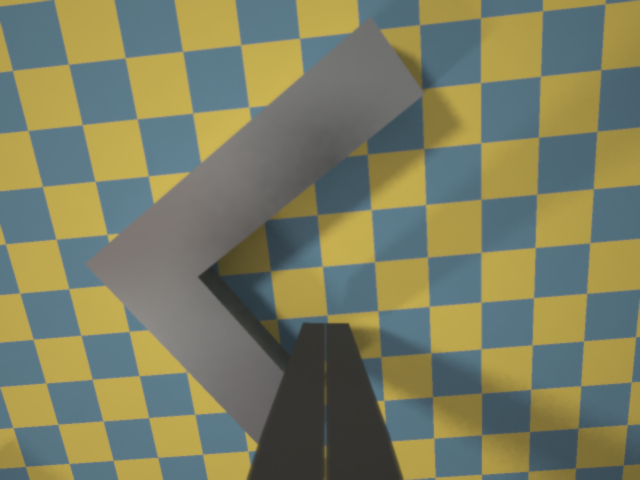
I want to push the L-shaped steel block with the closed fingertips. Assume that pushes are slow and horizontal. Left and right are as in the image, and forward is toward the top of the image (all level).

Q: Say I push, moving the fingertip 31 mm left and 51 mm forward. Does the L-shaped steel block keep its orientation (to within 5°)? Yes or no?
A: No
